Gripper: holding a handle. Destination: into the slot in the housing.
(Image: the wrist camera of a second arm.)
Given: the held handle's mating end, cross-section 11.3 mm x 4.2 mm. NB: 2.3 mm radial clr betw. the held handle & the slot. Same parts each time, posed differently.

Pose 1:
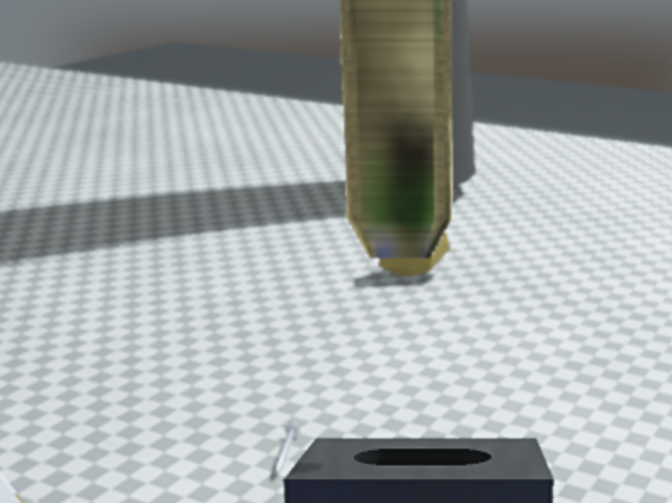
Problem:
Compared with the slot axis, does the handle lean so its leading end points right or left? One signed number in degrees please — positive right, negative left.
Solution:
0
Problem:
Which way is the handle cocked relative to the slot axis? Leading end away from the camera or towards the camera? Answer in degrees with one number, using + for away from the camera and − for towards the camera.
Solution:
0
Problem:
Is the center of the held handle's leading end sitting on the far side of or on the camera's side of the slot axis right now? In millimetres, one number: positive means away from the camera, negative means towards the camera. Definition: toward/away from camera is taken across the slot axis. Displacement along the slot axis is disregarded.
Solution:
0.2
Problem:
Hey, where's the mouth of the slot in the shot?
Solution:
[422, 456]
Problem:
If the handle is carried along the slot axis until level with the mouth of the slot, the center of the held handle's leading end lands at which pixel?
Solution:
[403, 456]

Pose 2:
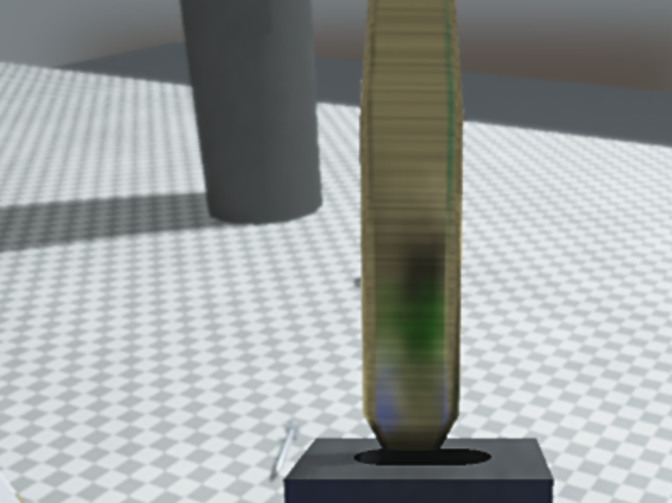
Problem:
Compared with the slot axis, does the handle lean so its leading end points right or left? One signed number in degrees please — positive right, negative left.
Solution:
-1
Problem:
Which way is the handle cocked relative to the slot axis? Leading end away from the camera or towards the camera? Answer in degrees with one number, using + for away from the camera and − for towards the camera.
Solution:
-4
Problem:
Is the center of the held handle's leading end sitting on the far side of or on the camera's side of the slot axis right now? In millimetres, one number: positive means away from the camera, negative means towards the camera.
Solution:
0.9
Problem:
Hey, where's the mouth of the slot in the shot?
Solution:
[422, 456]
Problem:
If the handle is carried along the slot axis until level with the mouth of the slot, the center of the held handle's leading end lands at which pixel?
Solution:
[411, 454]

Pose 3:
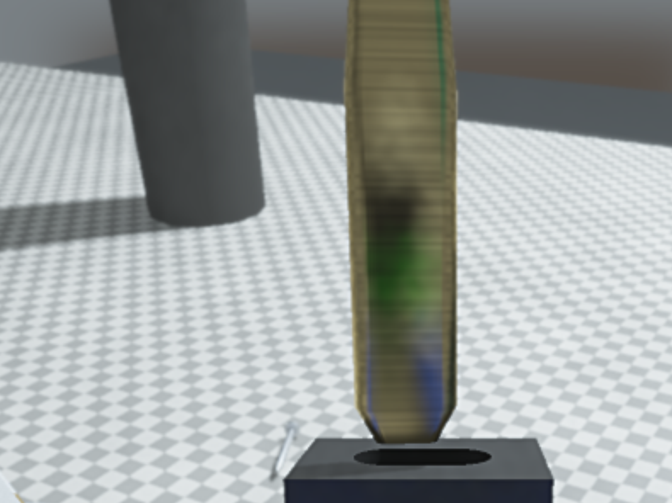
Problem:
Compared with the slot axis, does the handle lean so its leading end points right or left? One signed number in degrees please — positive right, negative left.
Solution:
0
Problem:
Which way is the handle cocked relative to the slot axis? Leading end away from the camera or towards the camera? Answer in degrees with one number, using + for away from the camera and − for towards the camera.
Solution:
0
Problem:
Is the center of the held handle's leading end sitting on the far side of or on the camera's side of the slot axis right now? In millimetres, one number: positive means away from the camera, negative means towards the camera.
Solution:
-3.3
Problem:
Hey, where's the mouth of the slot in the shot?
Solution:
[422, 456]
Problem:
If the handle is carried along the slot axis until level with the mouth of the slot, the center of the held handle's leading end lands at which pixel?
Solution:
[407, 463]

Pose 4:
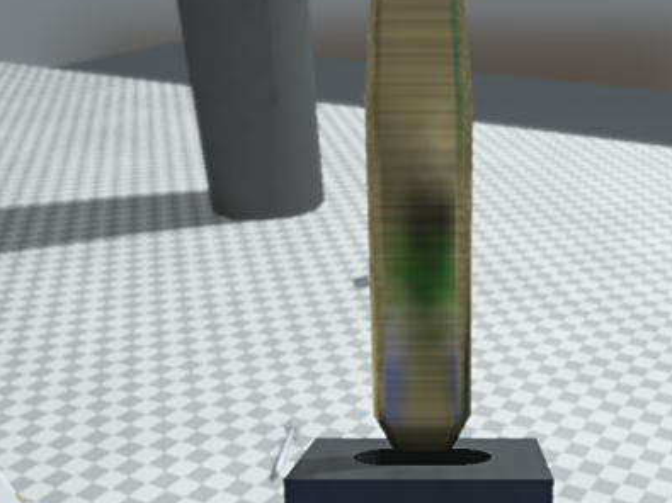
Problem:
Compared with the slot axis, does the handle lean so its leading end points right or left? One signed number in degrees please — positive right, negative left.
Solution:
0
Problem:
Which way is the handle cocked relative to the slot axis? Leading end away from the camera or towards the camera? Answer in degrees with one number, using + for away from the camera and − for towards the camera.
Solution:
0
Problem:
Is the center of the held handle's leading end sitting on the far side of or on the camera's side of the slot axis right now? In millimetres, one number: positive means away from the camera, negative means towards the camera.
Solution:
0.0
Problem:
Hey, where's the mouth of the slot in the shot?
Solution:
[422, 456]
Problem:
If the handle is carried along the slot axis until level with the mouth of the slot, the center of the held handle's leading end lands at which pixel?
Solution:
[422, 456]

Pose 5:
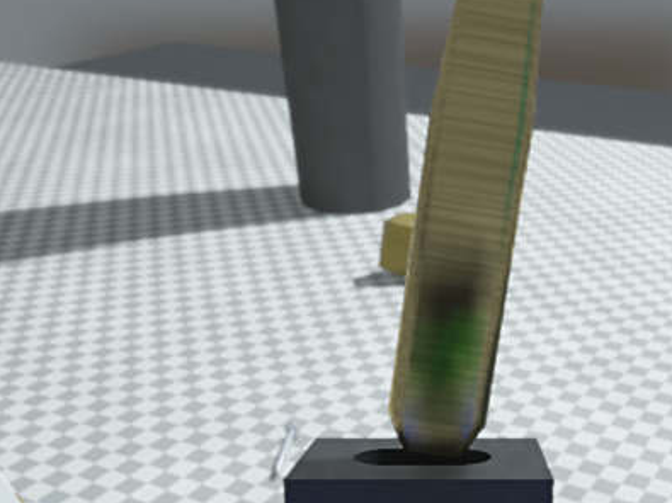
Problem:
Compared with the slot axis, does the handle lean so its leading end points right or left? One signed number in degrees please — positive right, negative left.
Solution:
-9
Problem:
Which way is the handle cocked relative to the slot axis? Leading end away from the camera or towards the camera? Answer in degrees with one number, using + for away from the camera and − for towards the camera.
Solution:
-7
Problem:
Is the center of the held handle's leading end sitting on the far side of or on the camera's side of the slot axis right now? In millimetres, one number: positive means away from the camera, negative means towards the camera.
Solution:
-1.3
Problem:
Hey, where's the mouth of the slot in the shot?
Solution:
[422, 456]
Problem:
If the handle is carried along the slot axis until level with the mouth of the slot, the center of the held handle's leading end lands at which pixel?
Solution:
[431, 459]

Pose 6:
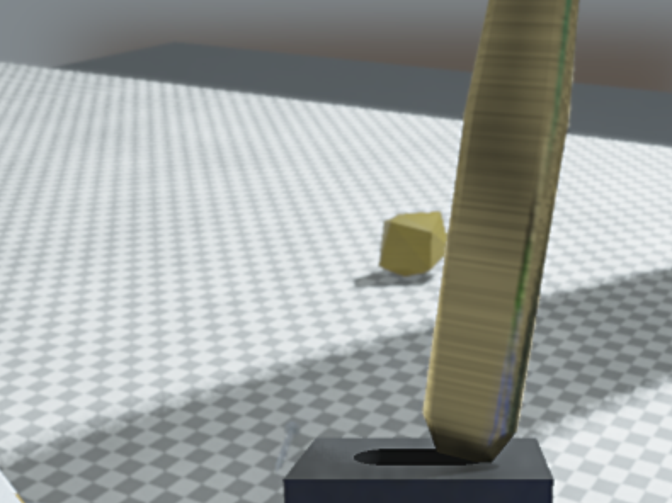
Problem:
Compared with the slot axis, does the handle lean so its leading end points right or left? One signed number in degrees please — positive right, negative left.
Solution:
-8
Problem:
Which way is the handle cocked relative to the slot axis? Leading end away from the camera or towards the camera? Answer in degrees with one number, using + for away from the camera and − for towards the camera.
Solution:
-1
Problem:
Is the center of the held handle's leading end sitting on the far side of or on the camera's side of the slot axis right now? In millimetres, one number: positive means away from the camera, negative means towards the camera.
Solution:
-2.5
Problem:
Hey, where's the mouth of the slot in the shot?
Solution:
[422, 456]
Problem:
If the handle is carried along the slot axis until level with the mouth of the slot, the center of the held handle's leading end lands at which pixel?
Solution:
[463, 461]

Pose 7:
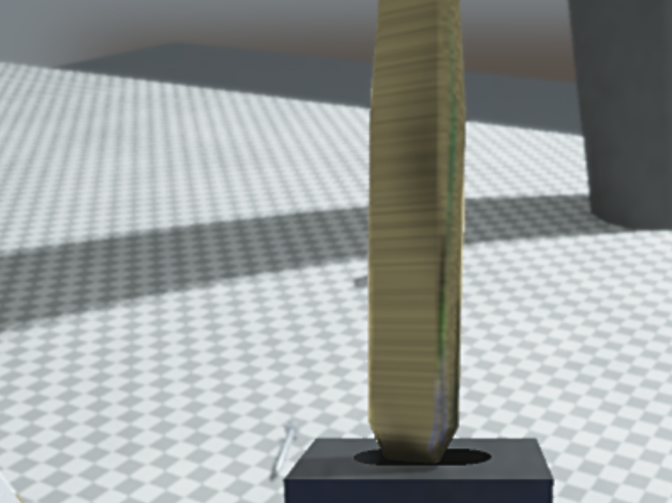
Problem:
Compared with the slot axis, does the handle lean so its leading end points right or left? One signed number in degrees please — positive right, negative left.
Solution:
-2
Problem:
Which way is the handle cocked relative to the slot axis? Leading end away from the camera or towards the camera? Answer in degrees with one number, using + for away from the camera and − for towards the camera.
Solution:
-6
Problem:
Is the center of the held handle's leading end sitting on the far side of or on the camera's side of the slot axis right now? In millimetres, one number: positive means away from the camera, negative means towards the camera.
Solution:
-3.1
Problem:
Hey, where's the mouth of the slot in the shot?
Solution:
[422, 456]
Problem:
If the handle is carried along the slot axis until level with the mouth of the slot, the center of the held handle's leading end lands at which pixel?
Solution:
[412, 462]

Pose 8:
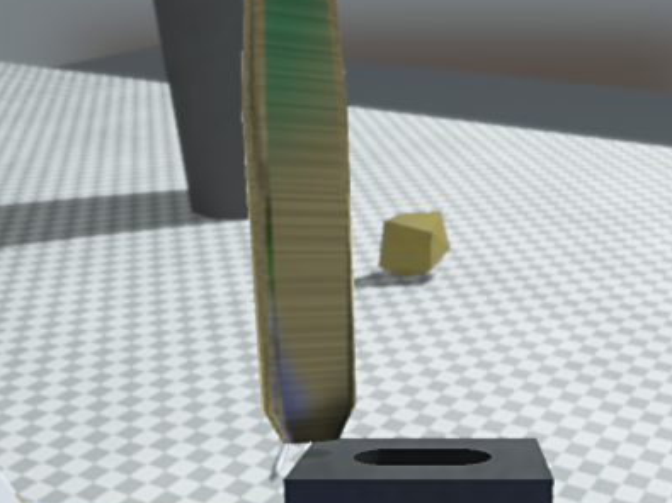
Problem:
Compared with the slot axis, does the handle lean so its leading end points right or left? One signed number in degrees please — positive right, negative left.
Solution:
0
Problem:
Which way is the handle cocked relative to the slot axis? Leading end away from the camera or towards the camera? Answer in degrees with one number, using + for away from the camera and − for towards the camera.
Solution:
0
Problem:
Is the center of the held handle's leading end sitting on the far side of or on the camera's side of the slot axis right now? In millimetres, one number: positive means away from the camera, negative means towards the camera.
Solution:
2.5
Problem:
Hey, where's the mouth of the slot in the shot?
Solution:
[422, 456]
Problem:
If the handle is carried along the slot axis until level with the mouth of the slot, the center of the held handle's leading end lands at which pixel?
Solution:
[312, 454]
